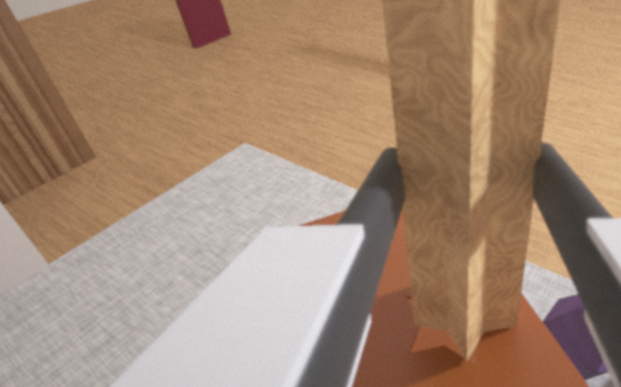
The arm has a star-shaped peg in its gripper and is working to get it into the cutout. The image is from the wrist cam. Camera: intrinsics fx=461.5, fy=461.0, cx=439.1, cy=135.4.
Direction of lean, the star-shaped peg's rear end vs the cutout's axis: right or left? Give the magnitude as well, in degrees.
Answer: right, 1°
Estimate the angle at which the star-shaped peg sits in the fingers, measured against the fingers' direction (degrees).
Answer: 66°
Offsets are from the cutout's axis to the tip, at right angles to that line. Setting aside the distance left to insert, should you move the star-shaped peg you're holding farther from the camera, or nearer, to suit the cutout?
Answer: Nearer
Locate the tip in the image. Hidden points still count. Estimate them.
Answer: [465, 310]
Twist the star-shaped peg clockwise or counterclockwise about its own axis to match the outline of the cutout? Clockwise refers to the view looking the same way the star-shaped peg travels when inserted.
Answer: counterclockwise
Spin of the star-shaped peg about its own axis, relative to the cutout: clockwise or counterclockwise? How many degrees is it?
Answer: clockwise, 25°
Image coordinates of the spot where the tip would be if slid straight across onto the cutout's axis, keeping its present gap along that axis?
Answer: [450, 315]
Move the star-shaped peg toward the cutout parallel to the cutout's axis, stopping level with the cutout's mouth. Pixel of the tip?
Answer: [465, 313]
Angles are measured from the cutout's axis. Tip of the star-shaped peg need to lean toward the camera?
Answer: Yes
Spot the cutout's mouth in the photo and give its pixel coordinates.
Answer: [450, 317]
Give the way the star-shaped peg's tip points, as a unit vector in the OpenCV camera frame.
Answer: [0.02, 0.81, 0.59]
